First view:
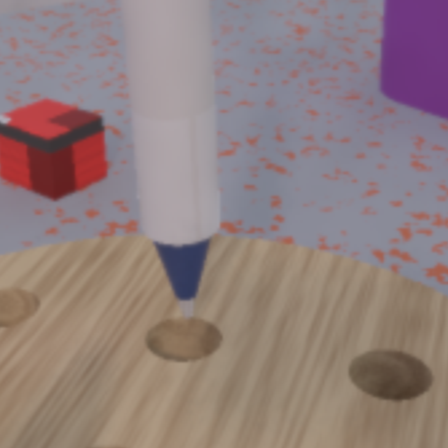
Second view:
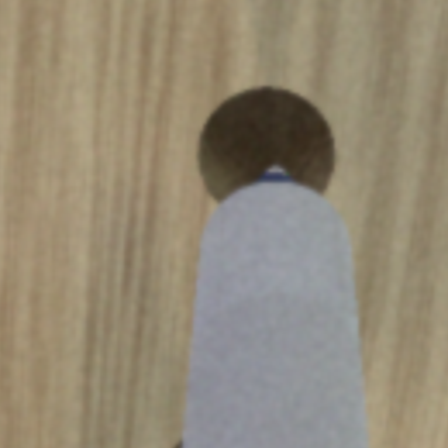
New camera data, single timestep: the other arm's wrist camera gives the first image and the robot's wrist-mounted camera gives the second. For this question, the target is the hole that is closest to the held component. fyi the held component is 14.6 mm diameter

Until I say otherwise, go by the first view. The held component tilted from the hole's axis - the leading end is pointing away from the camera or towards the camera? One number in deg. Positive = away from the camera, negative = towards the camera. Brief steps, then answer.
Leading end at [187, 316]
50 mm back along its center line: [170, 78]
If it were straight, that would be at [178, 72]
The difference has a component of 5.4 px towards the camera
At about 1.93 px/mm, that's 5.4 / 1.93 = 2.8 mm
Its back end leans asin(2.8 / 50) = 3° that way, so its leading end points away from the camera
So: 3
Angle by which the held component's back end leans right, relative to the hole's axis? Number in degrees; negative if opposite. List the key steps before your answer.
Leading end at [187, 316]
50 mm back along its center line: [170, 78]
If it were straight, that would be at [178, 72]
The difference has a component of 7.4 px left
At about 5.85 px/mm, that's 7.4 / 5.85 = 1.3 mm
Its back end leans asin(1.3 / 50) = 1° that way, so its leading end points right
So: -1
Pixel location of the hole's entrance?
[183, 338]
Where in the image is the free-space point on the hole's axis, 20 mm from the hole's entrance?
[180, 250]
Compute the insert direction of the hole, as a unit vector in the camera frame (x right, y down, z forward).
[0.04, 0.91, 0.42]
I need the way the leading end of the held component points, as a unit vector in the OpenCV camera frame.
[0.06, 0.88, 0.47]
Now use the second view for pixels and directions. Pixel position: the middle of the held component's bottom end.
[275, 173]
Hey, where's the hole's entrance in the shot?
[266, 156]
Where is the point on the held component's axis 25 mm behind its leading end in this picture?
[275, 270]
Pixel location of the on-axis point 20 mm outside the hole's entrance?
[267, 217]
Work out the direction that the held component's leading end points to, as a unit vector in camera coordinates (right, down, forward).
[0.00, -0.57, 0.82]
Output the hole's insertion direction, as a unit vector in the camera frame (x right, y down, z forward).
[-0.01, -0.52, 0.85]
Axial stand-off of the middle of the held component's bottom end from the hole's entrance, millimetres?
5.4 mm
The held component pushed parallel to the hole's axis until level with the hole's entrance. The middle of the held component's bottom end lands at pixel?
[275, 157]
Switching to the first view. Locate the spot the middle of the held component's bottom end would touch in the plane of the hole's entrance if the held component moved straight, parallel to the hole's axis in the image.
[188, 339]
